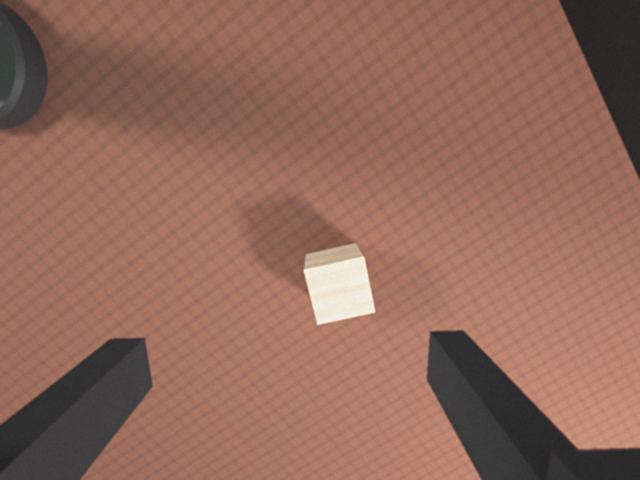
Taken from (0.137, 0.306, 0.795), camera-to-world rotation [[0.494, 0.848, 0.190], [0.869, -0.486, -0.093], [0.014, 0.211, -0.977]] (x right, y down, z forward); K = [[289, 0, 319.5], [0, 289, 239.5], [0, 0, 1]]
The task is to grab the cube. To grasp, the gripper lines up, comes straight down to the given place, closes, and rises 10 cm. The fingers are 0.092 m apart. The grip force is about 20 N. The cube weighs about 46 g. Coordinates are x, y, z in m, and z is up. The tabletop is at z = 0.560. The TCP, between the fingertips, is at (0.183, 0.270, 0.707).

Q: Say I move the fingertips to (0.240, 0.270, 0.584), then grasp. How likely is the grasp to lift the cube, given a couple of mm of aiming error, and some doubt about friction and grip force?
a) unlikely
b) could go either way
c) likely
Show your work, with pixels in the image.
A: Open fingertips: (283, 318) and (399, 315)
Their height above the table: 0.024 m
Way in: clear.
The fingers overlap it by 0.018 m from their tips.
They meet a corner or a slope.
That's too steep for friction to hold.
Answer: a
